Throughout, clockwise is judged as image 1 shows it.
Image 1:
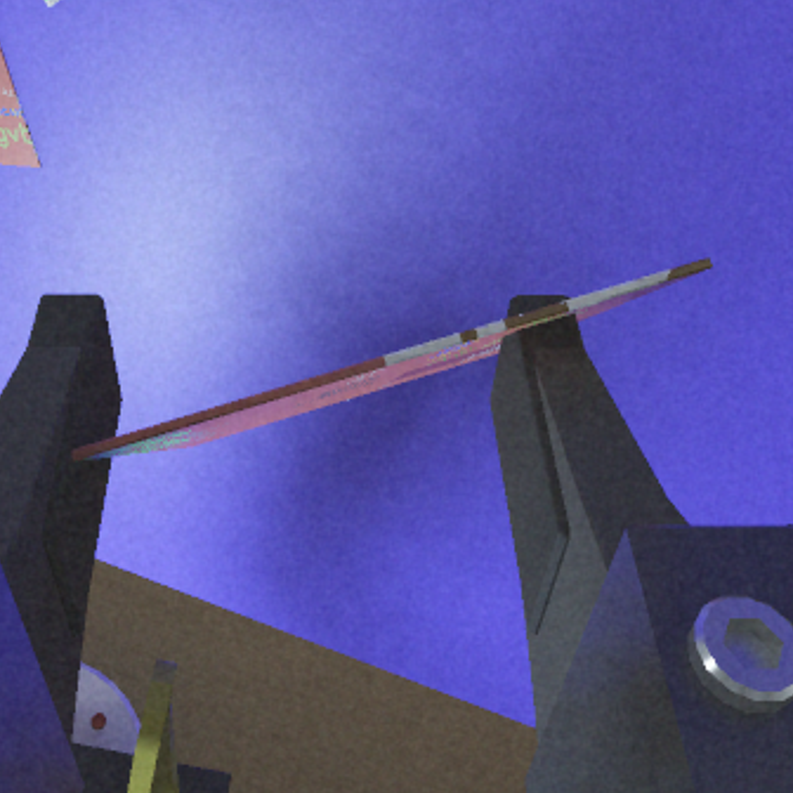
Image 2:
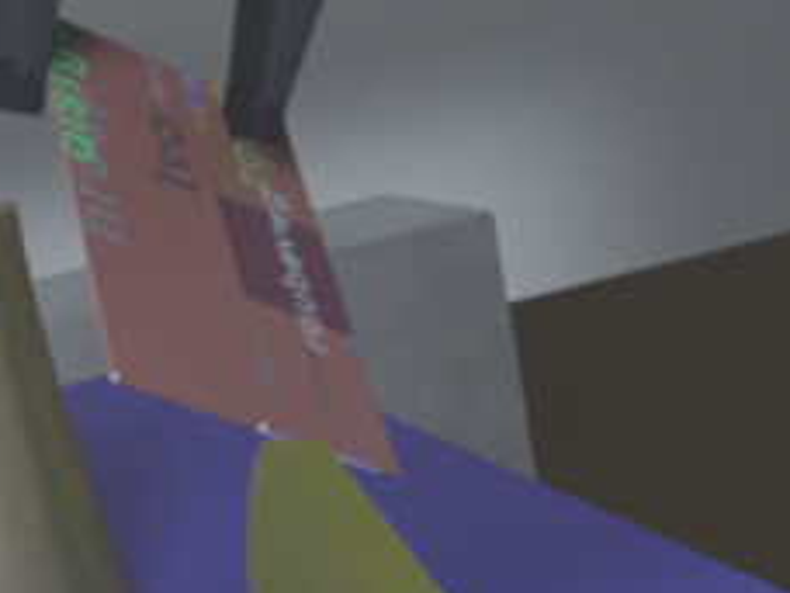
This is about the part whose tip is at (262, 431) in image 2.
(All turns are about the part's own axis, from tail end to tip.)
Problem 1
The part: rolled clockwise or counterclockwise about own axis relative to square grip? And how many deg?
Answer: Counterclockwise, 17°
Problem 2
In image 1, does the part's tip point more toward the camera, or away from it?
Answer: Away
